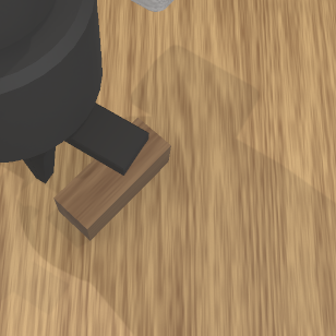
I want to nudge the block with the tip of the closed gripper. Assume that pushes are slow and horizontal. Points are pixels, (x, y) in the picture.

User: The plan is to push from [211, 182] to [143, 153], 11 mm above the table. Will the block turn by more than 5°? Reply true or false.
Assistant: true
